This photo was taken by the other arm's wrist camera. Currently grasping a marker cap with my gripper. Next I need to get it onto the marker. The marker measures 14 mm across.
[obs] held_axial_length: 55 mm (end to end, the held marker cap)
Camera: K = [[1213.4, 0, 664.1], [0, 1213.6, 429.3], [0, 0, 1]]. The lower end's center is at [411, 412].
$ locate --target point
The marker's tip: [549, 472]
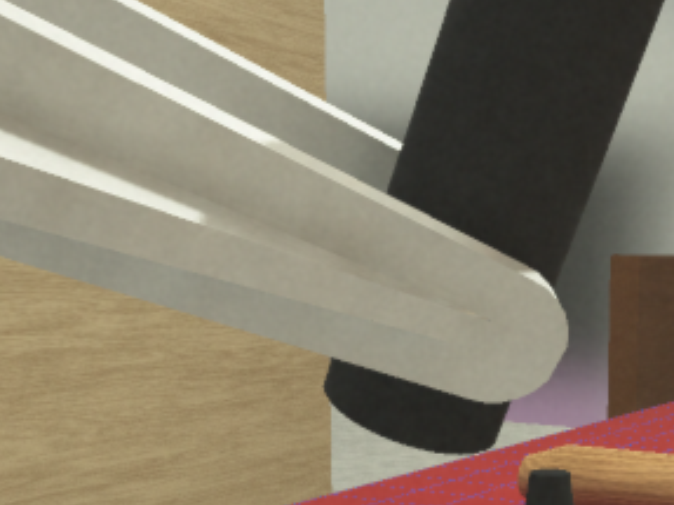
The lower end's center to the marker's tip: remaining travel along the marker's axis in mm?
6 mm
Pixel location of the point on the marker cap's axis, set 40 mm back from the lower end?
[543, 39]
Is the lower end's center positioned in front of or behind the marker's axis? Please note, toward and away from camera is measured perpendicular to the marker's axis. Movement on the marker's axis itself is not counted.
behind
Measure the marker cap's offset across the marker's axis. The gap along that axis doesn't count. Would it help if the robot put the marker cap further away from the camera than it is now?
No
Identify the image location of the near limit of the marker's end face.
[550, 476]
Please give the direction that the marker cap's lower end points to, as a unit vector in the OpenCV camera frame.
[-0.38, 0.88, 0.30]
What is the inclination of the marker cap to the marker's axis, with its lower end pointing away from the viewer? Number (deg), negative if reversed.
+13
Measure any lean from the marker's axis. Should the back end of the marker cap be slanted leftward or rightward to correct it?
It should be slanted leftward.
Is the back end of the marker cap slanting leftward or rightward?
It slants rightward.
